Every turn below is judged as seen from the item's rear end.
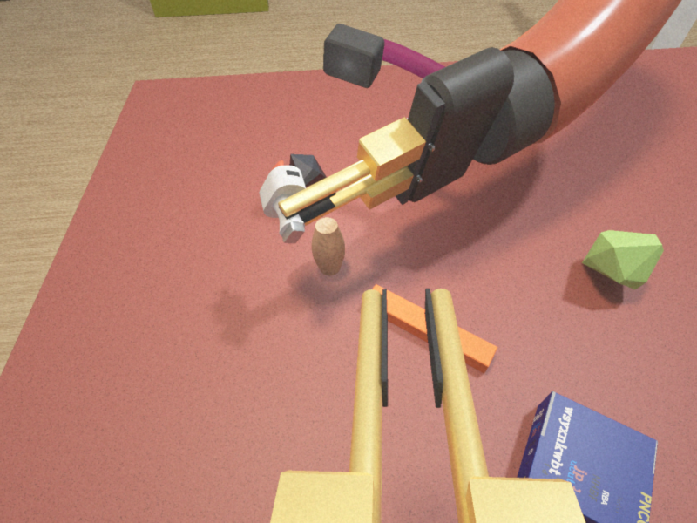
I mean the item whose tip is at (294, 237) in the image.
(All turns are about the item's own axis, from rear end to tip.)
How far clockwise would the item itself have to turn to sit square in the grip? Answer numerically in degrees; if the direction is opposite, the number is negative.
29.3
